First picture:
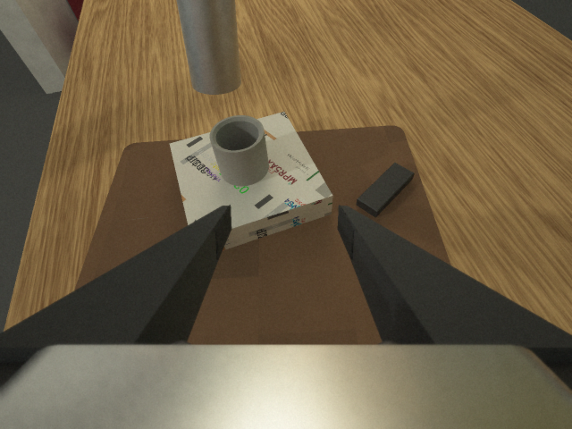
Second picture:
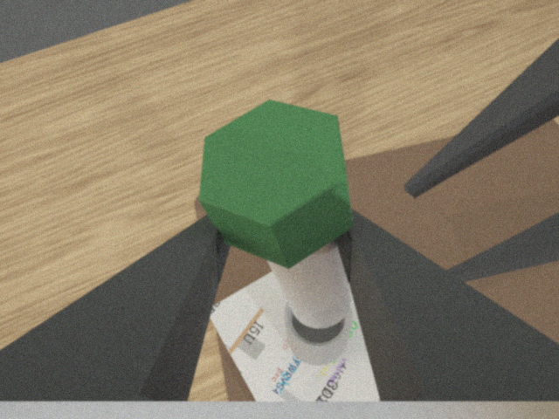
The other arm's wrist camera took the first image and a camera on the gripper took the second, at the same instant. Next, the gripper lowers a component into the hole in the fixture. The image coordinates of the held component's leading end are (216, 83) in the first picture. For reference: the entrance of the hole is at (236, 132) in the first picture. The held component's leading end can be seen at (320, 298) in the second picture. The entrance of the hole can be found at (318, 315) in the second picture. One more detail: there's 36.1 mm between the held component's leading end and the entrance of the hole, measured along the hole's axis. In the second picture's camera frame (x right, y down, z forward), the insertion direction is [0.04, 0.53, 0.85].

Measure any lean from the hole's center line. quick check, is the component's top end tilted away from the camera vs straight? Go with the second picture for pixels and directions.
yes
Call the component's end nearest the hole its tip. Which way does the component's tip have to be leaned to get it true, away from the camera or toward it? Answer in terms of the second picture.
Away
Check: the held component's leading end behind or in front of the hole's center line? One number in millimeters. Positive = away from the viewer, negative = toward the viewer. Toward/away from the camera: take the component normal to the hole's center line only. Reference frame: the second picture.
-5.2
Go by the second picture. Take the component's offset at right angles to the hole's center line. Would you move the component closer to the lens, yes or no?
No
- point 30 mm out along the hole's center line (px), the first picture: (227, 92)
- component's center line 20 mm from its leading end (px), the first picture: (212, 46)
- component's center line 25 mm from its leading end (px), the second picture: (311, 274)
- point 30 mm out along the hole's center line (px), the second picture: (319, 293)
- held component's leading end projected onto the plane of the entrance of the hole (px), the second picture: (318, 324)
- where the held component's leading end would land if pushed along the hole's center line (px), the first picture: (229, 132)
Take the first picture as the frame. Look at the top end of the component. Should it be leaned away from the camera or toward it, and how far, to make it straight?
Toward the camera, 7 degrees
